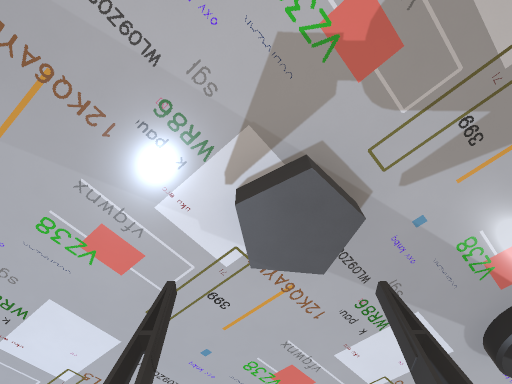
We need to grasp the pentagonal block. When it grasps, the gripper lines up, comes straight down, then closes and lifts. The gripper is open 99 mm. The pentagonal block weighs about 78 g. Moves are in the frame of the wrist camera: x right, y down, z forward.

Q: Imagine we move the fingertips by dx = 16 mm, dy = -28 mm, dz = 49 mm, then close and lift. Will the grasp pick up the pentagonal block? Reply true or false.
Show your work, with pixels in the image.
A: Open fingertips: (219, 220) and (372, 221)
Their height above the table: 10 mm
Way in: clear.
The fingers overlap it by 10 mm from their tips.
Width at the pads: 74 mm
Once gripped, the pads press on it about 20° from head-on.
Weight: about 78 g
Center of mass: (295, 220), 0 mm horizontally from the middle of where it's gripped
The pads can hold that.
Answer: true

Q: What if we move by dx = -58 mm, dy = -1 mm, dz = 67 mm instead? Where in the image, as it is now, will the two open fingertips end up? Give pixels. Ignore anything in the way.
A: (117, 257) and (258, 257)
